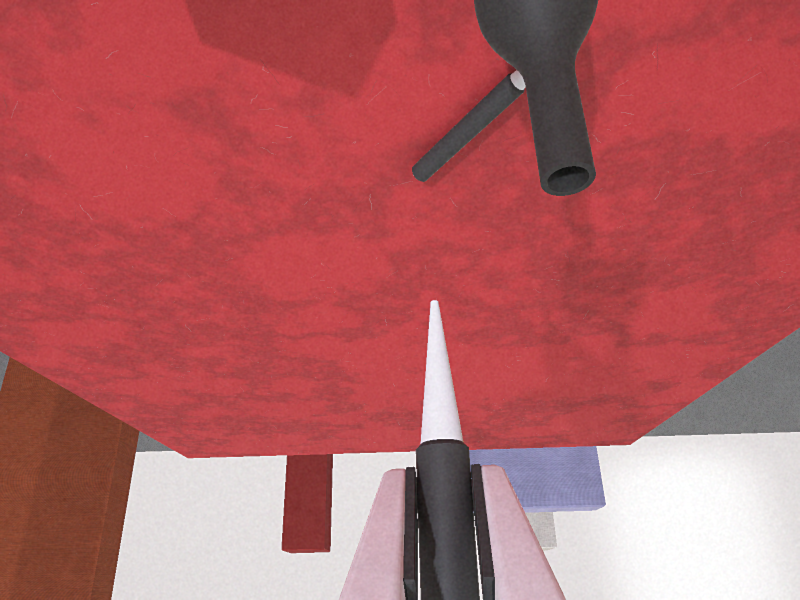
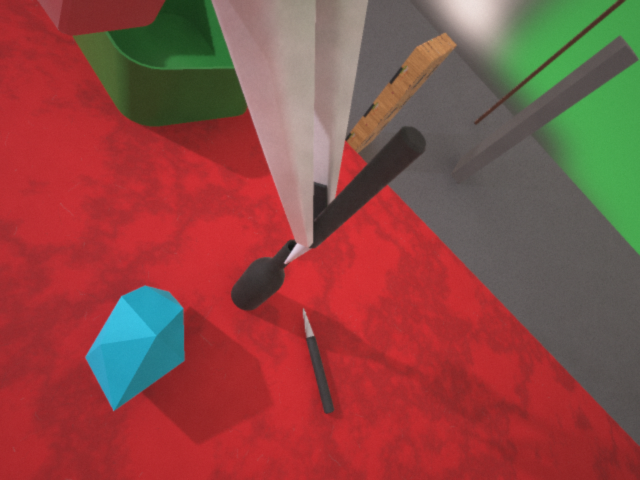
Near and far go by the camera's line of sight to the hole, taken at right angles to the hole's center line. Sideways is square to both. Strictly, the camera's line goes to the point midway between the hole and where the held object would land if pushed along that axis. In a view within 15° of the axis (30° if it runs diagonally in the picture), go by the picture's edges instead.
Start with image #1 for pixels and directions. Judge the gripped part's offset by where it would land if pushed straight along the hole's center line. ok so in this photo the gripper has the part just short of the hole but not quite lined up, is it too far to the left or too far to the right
too far to the left
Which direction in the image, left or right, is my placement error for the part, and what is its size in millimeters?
Left, 30.4 mm
